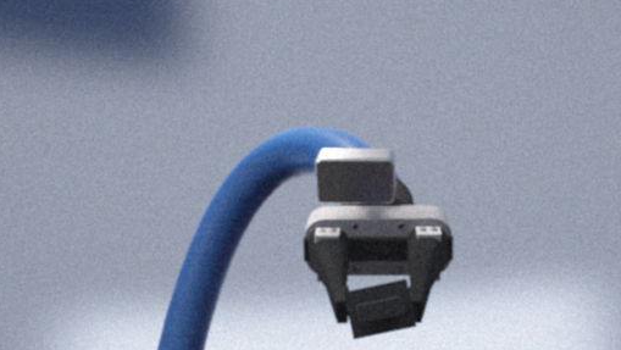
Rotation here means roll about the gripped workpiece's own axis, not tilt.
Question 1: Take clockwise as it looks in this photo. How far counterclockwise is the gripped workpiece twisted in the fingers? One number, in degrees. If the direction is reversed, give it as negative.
11
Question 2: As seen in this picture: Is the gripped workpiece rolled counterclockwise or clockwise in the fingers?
Counterclockwise
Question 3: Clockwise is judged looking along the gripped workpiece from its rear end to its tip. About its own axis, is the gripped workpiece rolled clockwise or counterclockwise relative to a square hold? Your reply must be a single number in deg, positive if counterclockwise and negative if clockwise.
-11
